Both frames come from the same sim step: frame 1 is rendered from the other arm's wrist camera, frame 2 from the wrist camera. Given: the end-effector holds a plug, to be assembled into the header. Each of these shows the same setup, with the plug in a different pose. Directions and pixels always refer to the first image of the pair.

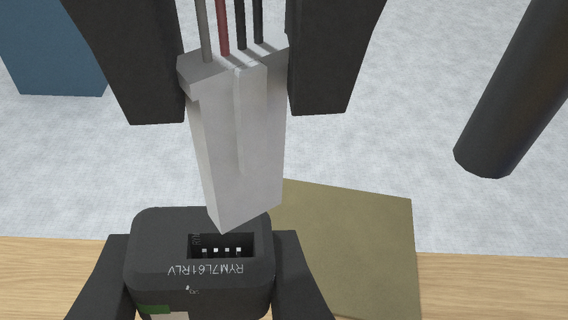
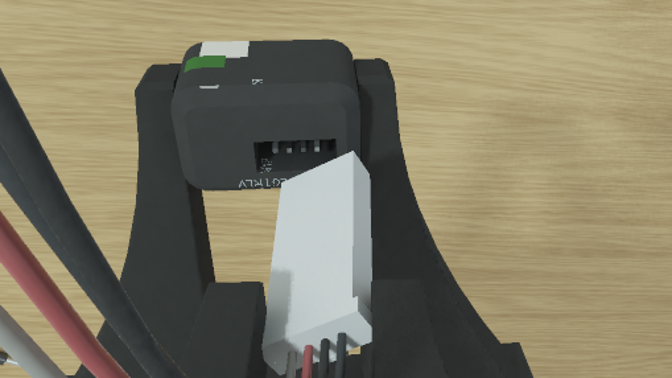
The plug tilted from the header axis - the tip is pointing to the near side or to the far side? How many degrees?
3 degrees to the far side
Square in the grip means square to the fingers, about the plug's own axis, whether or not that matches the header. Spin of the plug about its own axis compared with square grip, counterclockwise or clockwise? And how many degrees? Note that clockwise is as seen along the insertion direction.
29 degrees counterclockwise
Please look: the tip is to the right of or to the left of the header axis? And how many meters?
0.0040 m right
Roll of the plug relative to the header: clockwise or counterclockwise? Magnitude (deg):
29 degrees counterclockwise
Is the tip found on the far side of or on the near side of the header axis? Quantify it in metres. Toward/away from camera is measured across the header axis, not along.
0.0016 m to the far side
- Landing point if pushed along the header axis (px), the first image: (244, 237)

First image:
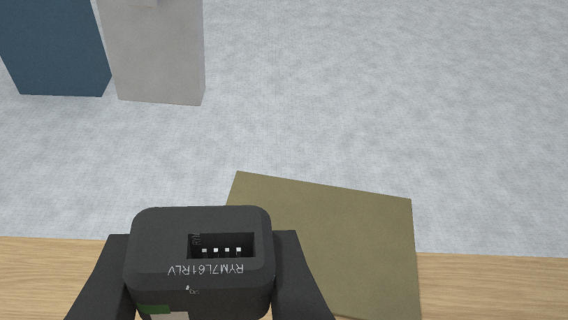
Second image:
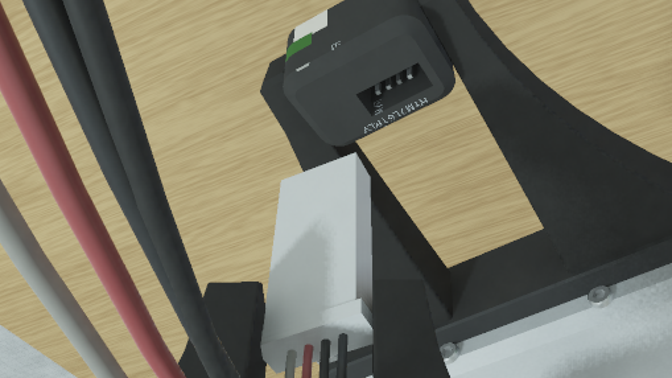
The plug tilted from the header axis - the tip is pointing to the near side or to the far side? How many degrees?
3 degrees to the near side
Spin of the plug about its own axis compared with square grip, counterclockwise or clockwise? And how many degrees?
25 degrees counterclockwise
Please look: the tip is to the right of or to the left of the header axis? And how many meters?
0.0063 m left
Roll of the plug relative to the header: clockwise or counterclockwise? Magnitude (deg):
7 degrees clockwise
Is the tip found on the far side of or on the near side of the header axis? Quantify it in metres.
0.0091 m to the far side
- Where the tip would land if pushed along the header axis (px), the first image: (181, 208)

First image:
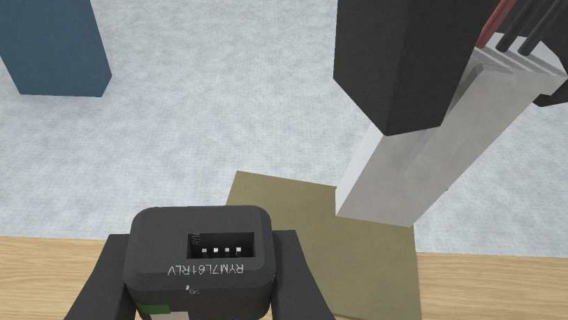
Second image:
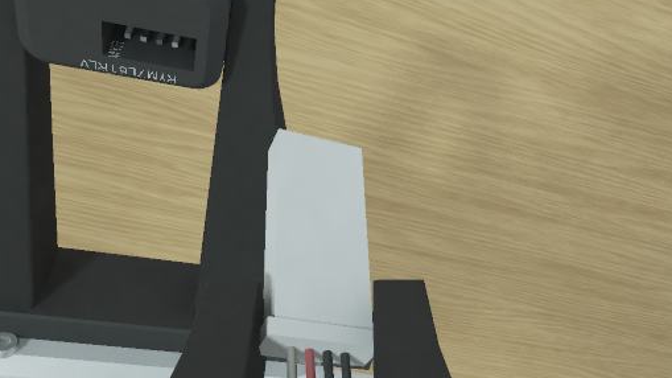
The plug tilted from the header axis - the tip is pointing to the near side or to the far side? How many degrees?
7 degrees to the far side
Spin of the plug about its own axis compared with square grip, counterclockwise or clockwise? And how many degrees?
23 degrees clockwise
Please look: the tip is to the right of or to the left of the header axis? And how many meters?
0.0223 m right
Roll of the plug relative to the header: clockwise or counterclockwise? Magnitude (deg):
9 degrees clockwise
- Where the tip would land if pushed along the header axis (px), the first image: (352, 252)
